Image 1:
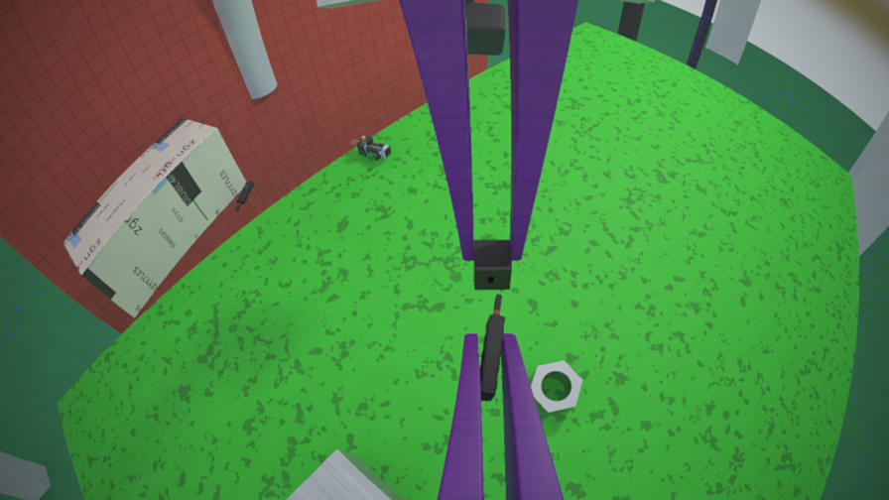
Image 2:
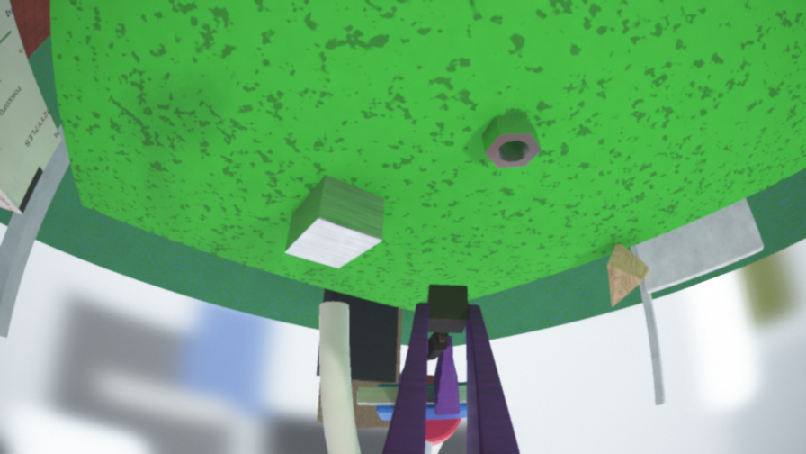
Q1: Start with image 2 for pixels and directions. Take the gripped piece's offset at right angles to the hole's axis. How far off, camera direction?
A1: 2.3 mm too close to the camera.
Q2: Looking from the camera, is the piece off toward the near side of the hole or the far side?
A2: Near side
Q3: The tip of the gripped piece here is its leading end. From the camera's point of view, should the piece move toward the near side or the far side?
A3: Toward the far side.
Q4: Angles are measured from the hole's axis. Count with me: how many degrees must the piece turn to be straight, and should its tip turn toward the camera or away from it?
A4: 1.8 degrees, away from the camera.
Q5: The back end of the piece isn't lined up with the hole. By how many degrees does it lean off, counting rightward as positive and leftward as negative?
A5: -7.9°
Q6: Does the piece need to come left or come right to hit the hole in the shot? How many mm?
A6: Left, 3.3 mm
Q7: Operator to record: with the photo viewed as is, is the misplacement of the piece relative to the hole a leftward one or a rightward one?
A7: Rightward
